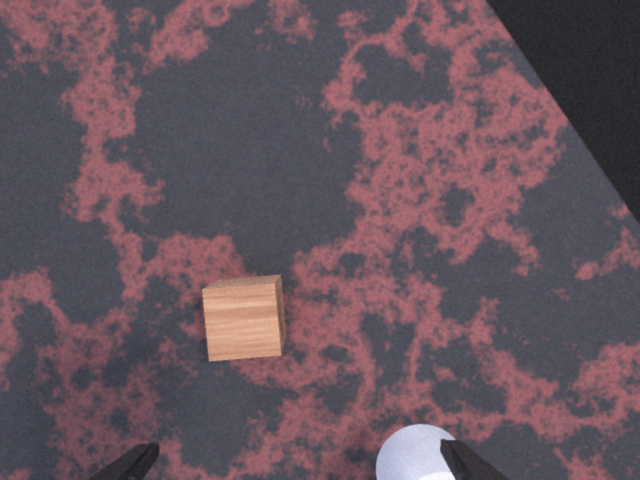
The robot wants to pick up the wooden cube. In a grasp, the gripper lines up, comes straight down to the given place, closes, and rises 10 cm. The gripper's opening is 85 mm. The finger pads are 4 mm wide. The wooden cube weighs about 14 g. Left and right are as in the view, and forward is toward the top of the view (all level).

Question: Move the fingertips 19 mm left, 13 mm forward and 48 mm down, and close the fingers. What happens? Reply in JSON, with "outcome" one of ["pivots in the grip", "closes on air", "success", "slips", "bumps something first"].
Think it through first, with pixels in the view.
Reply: Open fingertips: (154, 358) and (361, 356)
Their height above the table: 20 mm
Way in: clear.
The fingers overlap it by 9 mm from their tips.
They meet a corner or a slope.
That's too steep for friction to hold.
Answer: {"outcome": "slips"}

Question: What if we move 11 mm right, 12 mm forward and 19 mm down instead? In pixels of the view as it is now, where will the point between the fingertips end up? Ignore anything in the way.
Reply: (335, 384)

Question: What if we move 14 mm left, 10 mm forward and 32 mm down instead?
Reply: (265, 377)

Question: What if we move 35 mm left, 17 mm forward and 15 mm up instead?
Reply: (166, 413)

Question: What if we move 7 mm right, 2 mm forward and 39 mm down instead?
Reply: (321, 390)

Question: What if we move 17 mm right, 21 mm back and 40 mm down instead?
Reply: (347, 448)
